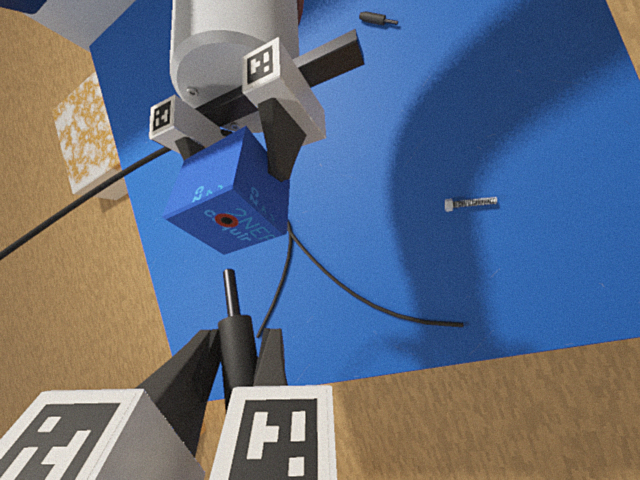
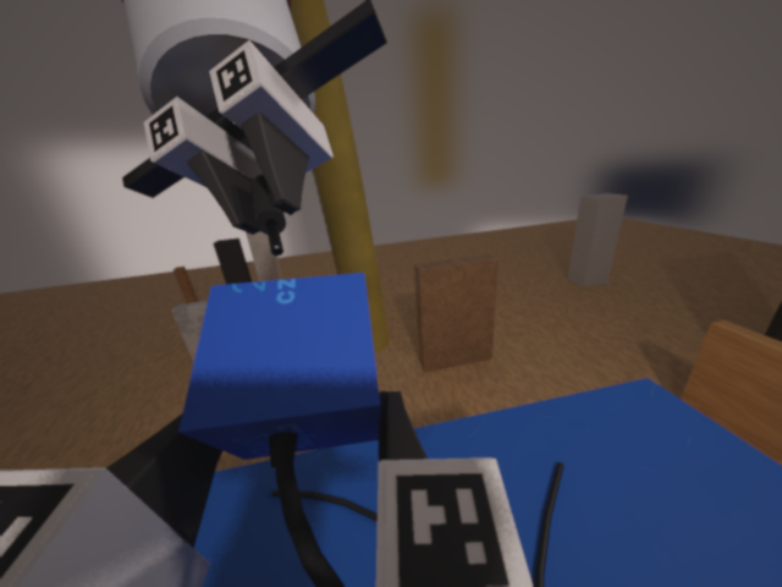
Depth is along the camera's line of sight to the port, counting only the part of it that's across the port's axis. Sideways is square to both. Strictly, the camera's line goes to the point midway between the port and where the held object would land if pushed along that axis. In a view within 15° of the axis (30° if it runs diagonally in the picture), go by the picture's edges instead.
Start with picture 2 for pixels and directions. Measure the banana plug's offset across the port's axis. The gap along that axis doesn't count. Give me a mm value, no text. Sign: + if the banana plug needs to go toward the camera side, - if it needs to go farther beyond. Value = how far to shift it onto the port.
2.6
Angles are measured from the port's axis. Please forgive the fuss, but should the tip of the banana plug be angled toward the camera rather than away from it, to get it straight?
No
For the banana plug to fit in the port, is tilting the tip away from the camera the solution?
Yes
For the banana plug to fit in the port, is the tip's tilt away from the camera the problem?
No
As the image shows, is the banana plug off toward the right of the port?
No
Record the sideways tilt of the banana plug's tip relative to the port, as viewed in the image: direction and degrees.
Right, 9°
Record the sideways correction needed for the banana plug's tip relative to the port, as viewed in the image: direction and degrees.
Left, 9°
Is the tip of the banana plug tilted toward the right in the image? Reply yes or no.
yes
